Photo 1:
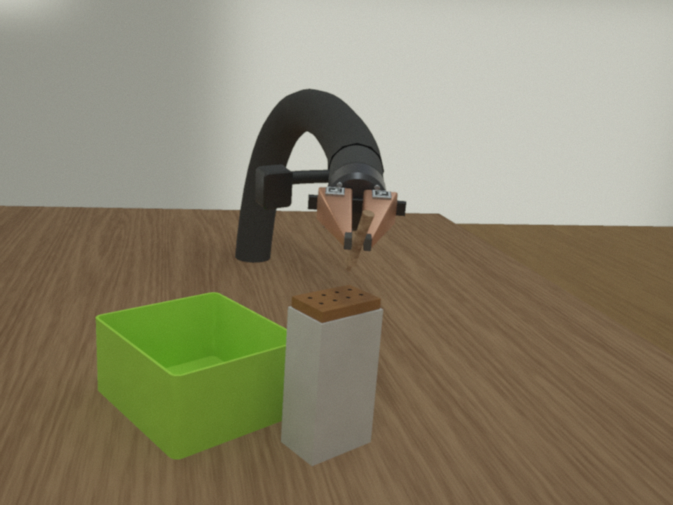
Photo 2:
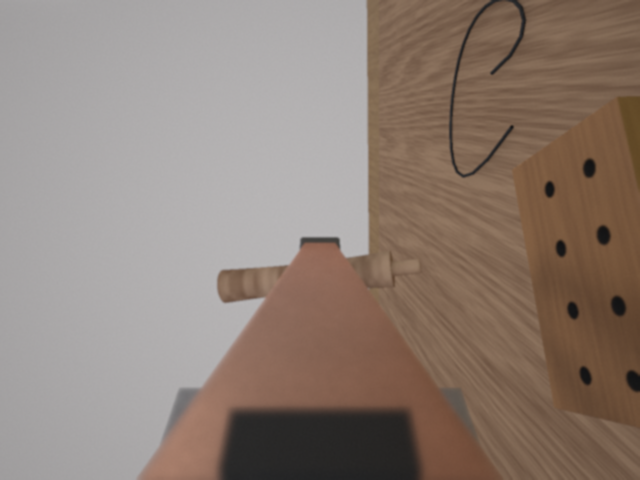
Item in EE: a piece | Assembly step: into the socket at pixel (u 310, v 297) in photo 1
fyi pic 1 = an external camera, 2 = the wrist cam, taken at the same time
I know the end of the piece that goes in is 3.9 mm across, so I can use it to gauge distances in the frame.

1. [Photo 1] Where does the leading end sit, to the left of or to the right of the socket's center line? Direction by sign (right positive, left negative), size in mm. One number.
+30
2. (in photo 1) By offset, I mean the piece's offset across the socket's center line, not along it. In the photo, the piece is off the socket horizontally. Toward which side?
The right side
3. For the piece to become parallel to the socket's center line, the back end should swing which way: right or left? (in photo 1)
Left
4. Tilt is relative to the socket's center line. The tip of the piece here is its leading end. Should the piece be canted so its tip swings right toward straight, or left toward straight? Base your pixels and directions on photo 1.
Right
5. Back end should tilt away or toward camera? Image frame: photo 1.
away
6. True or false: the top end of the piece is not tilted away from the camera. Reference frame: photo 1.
True
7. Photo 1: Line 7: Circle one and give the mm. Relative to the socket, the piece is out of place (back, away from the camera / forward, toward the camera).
Forward, toward the camera, 12 mm
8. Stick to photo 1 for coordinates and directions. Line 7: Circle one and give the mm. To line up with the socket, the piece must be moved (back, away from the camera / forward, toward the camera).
Back, away from the camera, 12 mm
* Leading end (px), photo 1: (347, 270)
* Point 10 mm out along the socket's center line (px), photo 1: (310, 286)
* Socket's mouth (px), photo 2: (589, 168)
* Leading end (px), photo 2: (420, 266)
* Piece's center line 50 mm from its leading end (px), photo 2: (242, 284)
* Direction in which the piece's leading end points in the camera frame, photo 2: [0.96, -0.12, -0.24]
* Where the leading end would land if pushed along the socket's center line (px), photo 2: (530, 257)
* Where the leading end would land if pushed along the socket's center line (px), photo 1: (345, 305)
